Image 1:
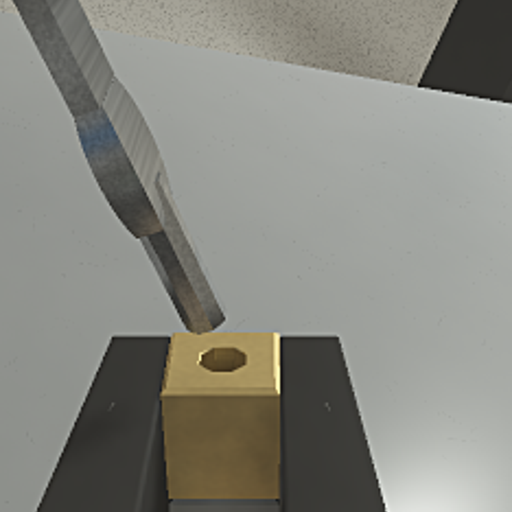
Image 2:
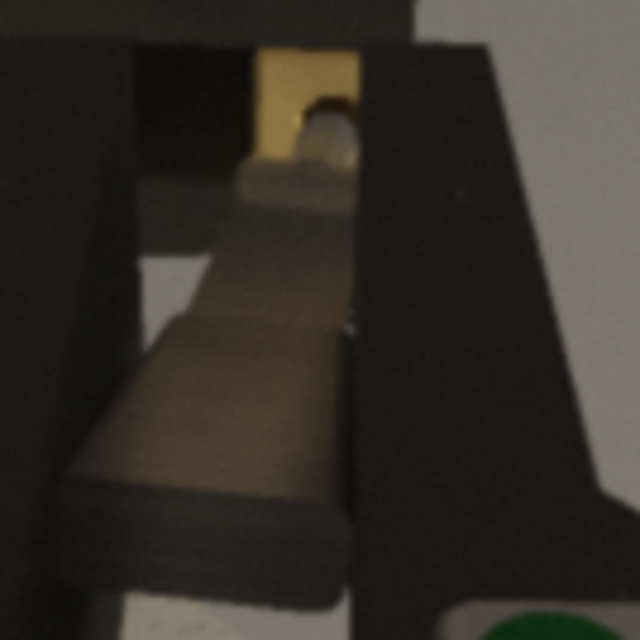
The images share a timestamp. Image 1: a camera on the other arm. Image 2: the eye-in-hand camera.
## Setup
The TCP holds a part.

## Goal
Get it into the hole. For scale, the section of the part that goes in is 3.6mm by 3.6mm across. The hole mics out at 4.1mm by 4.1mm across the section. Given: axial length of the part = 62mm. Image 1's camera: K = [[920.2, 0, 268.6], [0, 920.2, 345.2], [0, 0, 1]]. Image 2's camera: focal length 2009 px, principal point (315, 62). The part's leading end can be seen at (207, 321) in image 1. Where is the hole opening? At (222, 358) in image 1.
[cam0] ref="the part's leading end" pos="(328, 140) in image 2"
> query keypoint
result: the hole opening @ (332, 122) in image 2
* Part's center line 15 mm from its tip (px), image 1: (132, 169)
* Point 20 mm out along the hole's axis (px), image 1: (216, 138)
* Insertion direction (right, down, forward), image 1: [0.00, 0.86, 0.52]
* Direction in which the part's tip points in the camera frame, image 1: [0.35, 0.76, 0.54]
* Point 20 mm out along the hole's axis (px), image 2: (328, 315)
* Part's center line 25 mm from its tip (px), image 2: (294, 245)
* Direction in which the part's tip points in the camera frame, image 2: [0.07, -0.17, 0.98]
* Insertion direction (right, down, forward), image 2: [0.02, -0.51, 0.86]
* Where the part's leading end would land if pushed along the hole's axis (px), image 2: (328, 106)
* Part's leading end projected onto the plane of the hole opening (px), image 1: (209, 360)

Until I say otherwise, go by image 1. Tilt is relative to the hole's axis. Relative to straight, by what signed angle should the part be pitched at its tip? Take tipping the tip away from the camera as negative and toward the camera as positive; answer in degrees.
+3°

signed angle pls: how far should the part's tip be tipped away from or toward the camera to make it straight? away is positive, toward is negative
-3°

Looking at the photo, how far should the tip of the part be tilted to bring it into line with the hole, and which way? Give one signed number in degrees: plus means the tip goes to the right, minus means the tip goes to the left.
-21°

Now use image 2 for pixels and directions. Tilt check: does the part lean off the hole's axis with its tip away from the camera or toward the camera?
Away

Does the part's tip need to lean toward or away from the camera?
It needs to lean toward the camera.
